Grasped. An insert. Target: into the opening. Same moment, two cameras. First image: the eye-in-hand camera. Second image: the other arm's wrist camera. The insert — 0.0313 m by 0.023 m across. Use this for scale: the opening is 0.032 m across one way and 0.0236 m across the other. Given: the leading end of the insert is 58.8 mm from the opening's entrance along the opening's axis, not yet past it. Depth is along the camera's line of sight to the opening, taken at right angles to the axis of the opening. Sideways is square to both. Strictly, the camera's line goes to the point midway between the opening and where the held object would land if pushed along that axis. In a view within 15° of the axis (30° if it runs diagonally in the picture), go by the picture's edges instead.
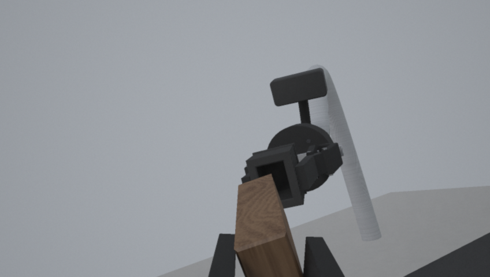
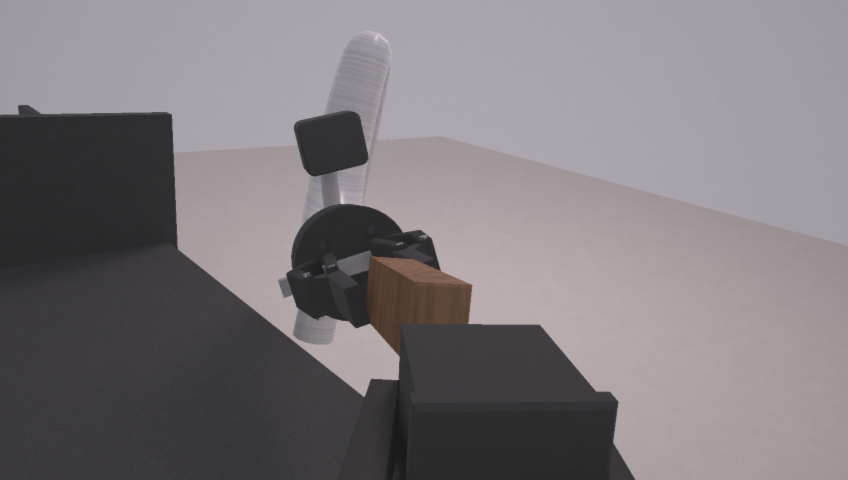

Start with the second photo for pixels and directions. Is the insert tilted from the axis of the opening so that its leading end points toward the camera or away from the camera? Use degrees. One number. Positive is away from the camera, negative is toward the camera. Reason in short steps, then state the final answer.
Leading end at (440, 325)
50 mm back along its center line: (407, 301)
If it were straight, that would be at (425, 285)
The difference has a component of 6.9 px away from the camera
At about 2.09 px/mm, that's 6.9 / 2.09 = 3.3 mm
Its rear end leans asin(3.3 / 50) = 4° that way, so its leading end points toward the camera
Answer: -4
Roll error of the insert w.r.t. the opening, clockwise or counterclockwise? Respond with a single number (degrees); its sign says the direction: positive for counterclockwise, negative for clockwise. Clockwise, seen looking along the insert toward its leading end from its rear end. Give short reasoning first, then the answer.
Across its leading end, its midline runs from (437, 362) to (444, 286)
Matched to the opening, that would run from (439, 362) to (441, 286)
So it's rolled about 4° counterclockwise
Answer: 4
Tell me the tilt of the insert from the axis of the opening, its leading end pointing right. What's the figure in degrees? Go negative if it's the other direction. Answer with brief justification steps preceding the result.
Leading end at (440, 325)
50 mm back along its center line: (407, 301)
If it were straight, that would be at (425, 285)
The difference has a component of 22.2 px left
At about 2.2 px/mm, that's 22.2 / 2.2 = 10.1 mm
Its rear end leans asin(10.1 / 50) = 12° that way, so its leading end points right
Answer: 12
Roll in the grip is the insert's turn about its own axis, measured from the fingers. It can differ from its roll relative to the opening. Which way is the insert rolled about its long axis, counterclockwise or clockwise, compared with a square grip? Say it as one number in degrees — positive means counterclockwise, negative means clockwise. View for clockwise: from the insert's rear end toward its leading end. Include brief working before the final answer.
Across its leading end, its midline runs from (437, 362) to (444, 286)
Square in the fingers, that would run from (450, 360) to (430, 288)
So it's rolled about 22° counterclockwise
Answer: 22
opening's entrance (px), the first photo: (274, 182)
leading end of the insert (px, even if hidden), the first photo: (262, 200)
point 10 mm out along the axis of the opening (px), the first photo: (272, 185)
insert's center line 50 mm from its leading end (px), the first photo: (266, 233)
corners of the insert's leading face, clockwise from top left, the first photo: (240, 185), (269, 175), (283, 214), (255, 224)
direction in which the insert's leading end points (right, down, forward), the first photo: [0.00, -0.18, 0.98]
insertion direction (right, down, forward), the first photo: [0.19, -0.08, 0.98]
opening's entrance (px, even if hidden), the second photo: (465, 402)
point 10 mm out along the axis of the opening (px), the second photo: (459, 386)
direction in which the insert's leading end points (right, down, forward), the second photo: [0.28, 0.08, -0.96]
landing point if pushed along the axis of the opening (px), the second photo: (470, 399)
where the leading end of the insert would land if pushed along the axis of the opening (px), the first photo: (272, 182)
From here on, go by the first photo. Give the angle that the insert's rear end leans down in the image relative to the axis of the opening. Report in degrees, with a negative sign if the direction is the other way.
5
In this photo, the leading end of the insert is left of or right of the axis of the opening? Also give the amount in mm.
left, 1.4 mm
